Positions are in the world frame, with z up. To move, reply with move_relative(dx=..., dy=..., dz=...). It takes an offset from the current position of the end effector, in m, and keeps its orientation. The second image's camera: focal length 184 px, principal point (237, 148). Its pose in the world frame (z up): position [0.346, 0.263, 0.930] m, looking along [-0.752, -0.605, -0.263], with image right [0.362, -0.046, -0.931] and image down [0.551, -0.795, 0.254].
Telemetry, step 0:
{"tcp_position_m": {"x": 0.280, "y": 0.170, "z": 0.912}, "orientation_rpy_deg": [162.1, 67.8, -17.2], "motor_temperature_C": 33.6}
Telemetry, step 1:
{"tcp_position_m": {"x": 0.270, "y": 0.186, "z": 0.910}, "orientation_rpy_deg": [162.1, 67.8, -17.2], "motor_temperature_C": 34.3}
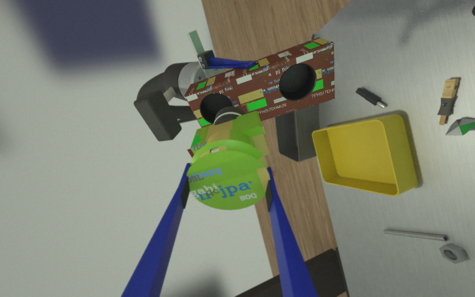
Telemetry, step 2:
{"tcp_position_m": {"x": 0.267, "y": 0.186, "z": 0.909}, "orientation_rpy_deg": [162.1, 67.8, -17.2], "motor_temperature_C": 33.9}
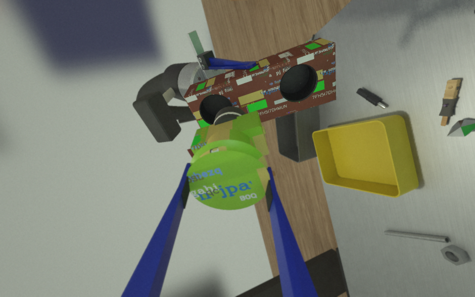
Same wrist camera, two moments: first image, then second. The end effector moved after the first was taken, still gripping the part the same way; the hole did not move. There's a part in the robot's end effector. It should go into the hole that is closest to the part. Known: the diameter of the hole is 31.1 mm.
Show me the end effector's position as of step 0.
{"x": 0.280, "y": 0.170, "z": 0.912}
